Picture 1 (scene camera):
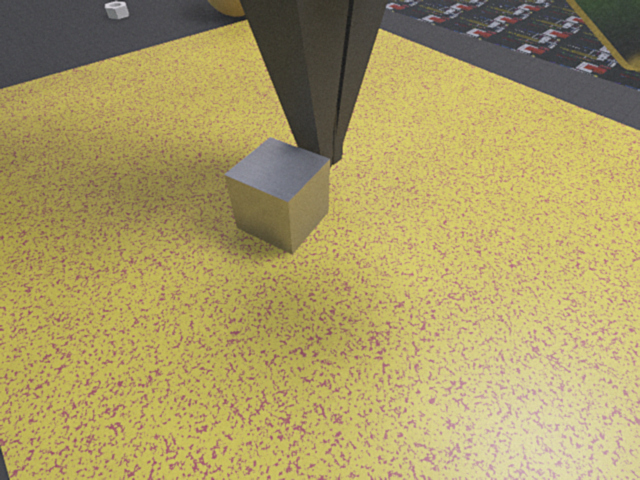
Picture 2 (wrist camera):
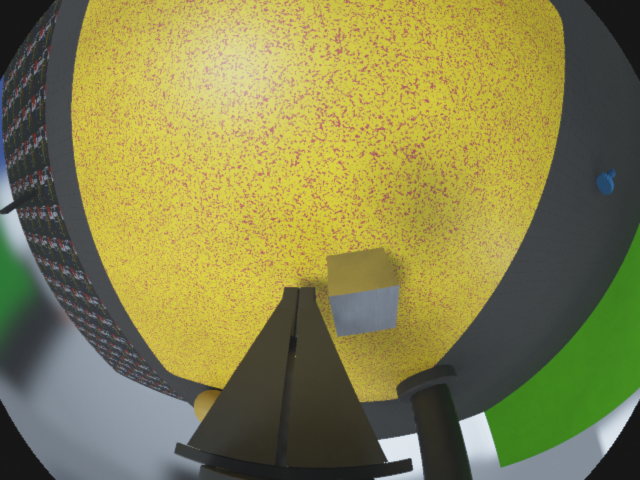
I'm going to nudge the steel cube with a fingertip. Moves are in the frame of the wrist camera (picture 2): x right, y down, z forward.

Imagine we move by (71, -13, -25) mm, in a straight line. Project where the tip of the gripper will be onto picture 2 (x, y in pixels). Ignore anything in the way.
(428, 281)

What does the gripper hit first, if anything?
The steel cube

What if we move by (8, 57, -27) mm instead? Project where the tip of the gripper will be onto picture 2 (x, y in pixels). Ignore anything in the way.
(312, 398)

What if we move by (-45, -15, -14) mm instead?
(222, 275)
